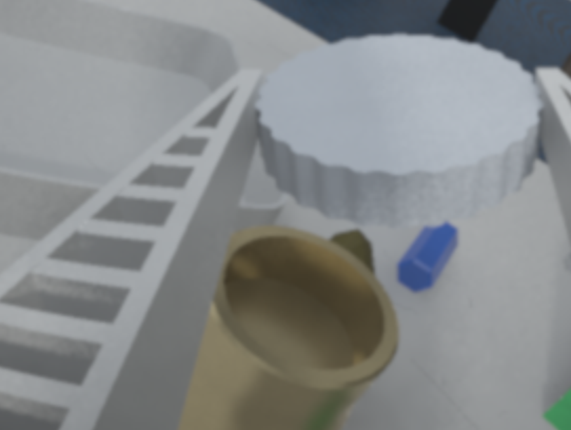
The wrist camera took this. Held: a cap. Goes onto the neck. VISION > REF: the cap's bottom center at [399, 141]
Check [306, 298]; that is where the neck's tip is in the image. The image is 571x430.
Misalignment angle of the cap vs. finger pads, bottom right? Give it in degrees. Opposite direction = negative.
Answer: 0
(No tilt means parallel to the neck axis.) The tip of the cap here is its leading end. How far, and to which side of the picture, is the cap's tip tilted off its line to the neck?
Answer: 26° to the right
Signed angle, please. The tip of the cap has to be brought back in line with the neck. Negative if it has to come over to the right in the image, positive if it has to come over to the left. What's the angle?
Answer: 26°
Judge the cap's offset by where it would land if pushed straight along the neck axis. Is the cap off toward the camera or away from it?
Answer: away
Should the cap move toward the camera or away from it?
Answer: toward
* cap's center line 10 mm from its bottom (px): [399, 96]
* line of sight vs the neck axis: 45°
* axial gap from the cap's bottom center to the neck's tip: 45 mm
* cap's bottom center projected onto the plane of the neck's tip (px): [308, 284]
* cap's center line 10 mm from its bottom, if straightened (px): [423, 102]
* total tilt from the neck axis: 27°
